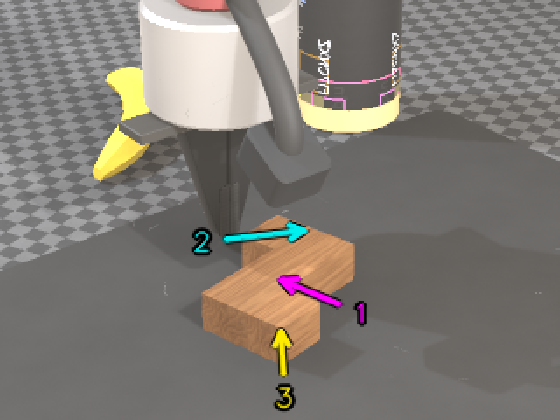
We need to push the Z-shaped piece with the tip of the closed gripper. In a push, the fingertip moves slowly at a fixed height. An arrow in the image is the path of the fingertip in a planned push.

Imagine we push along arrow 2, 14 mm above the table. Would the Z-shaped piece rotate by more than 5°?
Yes.
